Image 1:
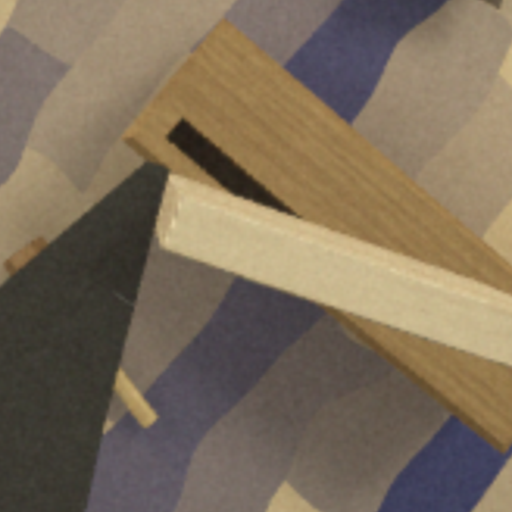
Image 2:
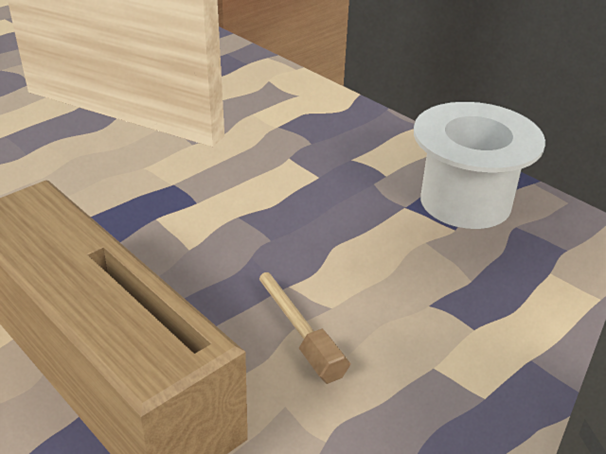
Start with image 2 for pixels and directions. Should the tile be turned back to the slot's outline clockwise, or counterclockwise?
clockwise
